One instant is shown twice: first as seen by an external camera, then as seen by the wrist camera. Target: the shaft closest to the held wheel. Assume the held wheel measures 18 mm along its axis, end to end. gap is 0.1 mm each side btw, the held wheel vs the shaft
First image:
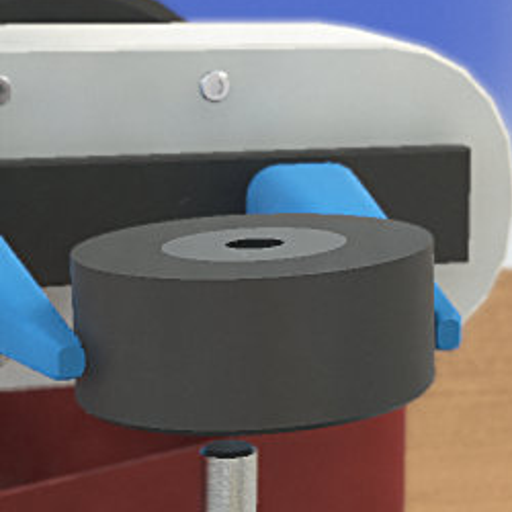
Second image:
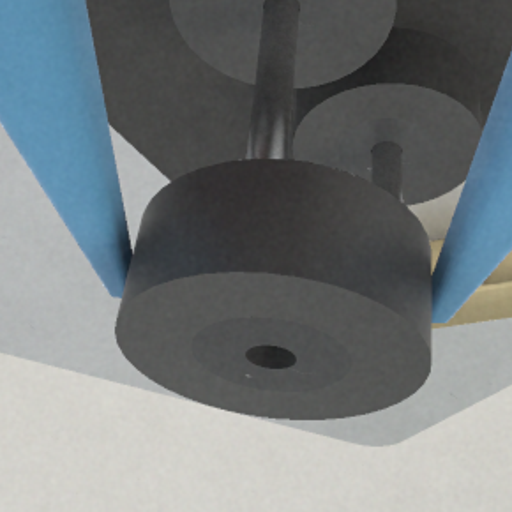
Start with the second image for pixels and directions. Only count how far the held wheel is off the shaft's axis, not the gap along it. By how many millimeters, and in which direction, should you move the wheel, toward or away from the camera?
1 mm away from the camera

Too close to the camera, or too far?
Too close.

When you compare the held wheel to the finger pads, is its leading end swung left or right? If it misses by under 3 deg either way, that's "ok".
ok

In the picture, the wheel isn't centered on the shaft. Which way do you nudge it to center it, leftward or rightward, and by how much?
Leftward, 4 mm
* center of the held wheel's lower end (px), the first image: (258, 389)
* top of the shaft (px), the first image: (228, 445)
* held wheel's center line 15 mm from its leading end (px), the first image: (255, 265)
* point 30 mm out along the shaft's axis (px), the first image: (231, 194)
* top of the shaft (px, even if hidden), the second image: (261, 217)
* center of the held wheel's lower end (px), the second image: (284, 248)
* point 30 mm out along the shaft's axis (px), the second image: (243, 403)
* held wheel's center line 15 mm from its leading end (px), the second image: (273, 340)
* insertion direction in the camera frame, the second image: [0.08, -0.82, 0.57]
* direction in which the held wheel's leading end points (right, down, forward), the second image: [0.11, -0.81, 0.57]
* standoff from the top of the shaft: 6 mm
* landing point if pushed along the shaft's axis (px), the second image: (286, 214)
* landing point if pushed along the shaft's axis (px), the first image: (257, 440)

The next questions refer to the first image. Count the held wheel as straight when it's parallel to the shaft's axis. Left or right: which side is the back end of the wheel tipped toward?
Left

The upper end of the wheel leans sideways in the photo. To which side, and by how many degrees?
Left, 2°
